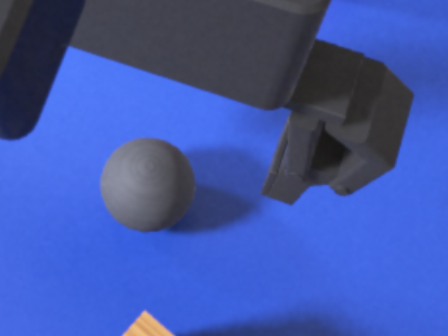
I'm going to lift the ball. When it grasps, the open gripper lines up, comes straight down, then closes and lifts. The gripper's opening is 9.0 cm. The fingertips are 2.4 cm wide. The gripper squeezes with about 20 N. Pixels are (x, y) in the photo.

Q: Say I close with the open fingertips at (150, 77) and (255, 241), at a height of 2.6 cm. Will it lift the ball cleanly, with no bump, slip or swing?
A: No
